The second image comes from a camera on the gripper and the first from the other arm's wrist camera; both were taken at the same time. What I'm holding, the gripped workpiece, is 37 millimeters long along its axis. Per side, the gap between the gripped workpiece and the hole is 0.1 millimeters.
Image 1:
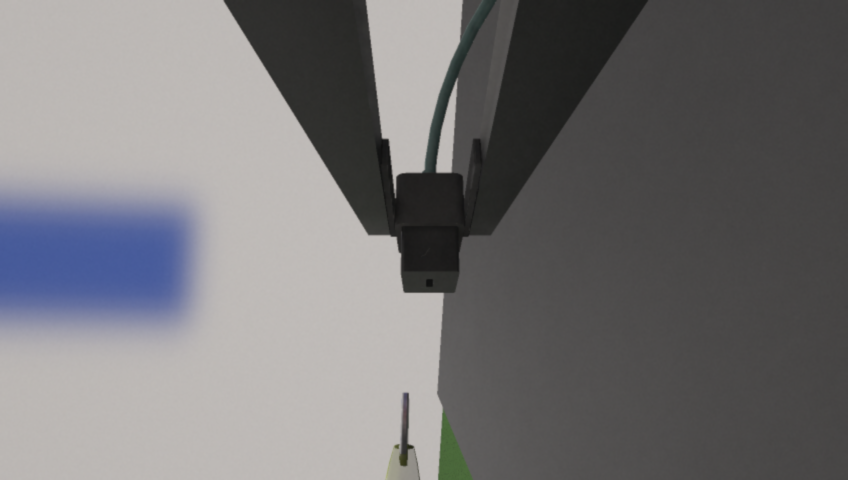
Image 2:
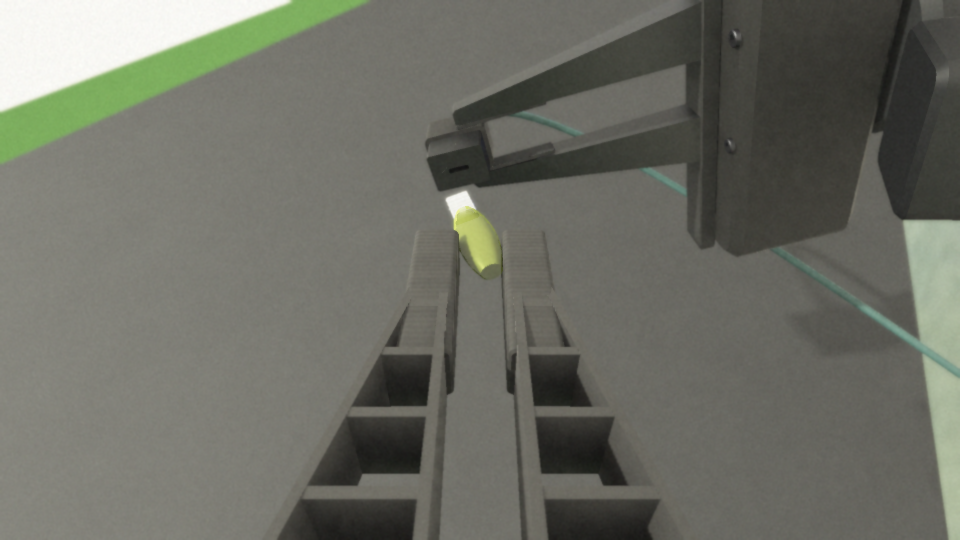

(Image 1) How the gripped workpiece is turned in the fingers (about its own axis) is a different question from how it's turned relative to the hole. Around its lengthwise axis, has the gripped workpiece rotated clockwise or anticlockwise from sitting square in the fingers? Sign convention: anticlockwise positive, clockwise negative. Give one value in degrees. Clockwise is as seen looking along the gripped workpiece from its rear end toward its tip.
16

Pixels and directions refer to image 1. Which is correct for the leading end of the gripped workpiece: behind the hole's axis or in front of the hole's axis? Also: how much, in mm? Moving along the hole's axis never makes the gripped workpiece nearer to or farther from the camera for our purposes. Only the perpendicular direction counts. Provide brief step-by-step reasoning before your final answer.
Image 1: tip at (405, 397), hole at (429, 283)
Image 2: tip at (456, 196), hole at (458, 169)
Let g be the gap along the axis, d the offset away from image 1's camera, and s the offset to the right in image 1
s ≈ -5.3 mm
In image 1 it looks 24.3 mm out along the axis: 0.96 g + 0.28 d + 0.01 s = 24.3
In image 2 it looks 0.0 mm across the axis (right is positive): -0.94 d + 0.33 s = 0.0
Solving: g = 25.9 mm, d = -1.9 mm
Answer: in front, 1.9 mm

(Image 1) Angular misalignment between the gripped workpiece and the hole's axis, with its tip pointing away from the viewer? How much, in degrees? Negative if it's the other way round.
15
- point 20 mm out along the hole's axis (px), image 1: (430, 369)
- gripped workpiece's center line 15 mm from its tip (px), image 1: (403, 474)
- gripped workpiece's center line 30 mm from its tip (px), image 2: (483, 254)
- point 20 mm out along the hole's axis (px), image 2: (456, 202)
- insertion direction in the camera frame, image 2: [0.00, -0.63, 0.78]
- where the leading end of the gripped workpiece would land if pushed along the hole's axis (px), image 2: (459, 153)
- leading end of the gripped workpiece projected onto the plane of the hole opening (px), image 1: (407, 280)

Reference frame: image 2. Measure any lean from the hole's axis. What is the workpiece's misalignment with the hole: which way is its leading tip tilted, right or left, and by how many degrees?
Left, 14 degrees

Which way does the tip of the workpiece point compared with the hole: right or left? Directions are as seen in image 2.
Left
